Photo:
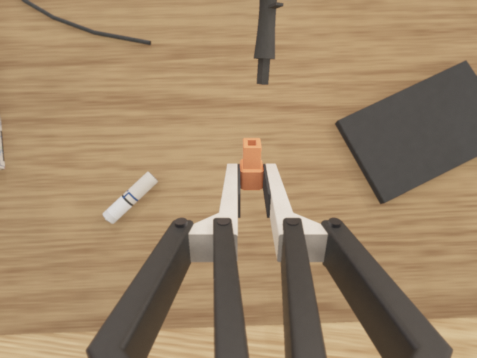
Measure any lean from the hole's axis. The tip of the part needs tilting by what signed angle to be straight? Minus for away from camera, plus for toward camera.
-11.9°
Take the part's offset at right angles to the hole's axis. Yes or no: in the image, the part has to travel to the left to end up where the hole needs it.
Yes
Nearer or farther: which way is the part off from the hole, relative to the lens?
Farther
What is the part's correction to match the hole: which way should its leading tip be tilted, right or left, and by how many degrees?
Right, 2.1 degrees
